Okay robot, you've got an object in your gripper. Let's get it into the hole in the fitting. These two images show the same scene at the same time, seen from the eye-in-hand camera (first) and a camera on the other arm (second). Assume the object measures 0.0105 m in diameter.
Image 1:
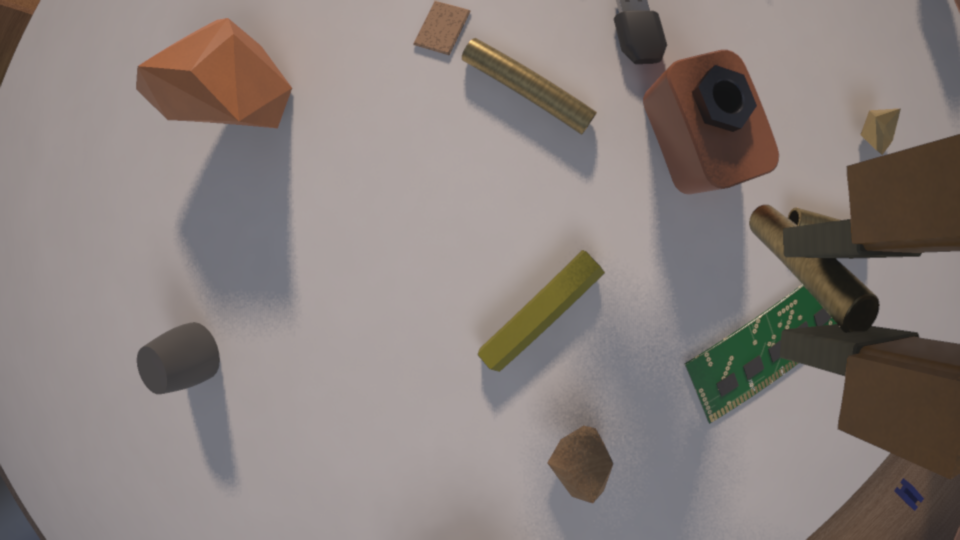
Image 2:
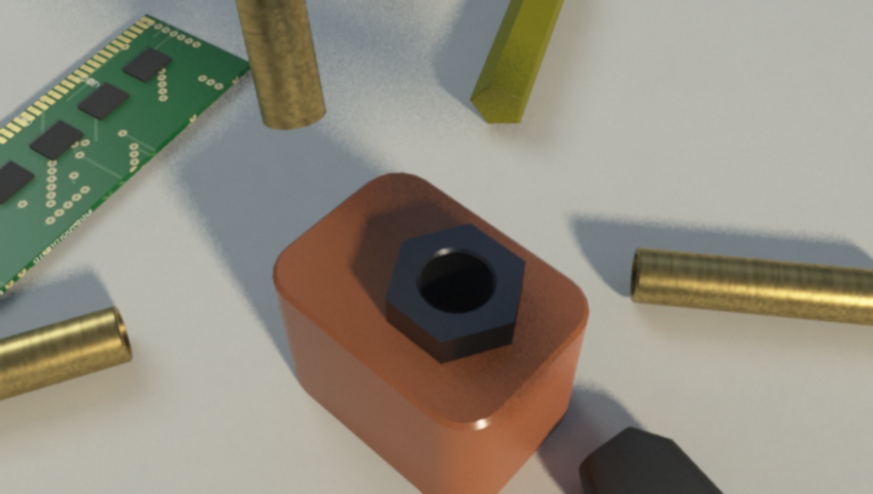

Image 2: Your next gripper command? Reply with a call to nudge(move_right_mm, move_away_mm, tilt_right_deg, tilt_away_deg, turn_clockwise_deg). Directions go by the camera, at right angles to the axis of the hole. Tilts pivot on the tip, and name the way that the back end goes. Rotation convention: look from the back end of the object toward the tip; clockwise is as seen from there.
nudge(22.6, -32.9, 4, -21, 0)
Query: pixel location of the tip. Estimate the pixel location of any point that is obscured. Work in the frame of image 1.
[763, 220]
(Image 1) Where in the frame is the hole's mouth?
[728, 96]
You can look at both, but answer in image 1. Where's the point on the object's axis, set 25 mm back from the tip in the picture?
[802, 255]
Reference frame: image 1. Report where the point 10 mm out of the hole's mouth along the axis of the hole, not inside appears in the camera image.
[743, 87]
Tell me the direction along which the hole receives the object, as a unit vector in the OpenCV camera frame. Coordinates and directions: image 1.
[0.11, -0.11, 0.99]
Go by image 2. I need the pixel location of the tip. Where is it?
[294, 115]
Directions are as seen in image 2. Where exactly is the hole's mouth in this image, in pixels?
[456, 280]
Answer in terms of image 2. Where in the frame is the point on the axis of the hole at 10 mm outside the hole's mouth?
[457, 238]
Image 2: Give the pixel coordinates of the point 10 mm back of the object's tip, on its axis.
[282, 57]
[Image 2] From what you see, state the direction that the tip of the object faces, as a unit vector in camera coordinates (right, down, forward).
[0.11, 0.84, 0.54]
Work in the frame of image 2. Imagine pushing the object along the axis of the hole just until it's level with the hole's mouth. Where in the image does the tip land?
[297, 130]
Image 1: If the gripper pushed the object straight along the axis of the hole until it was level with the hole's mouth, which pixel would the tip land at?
[758, 220]
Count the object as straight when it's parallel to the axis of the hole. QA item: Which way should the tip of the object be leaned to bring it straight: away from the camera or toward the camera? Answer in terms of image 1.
The tip should be leaned 10° toward the camera.
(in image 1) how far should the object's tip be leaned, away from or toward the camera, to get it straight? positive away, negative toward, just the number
-10°
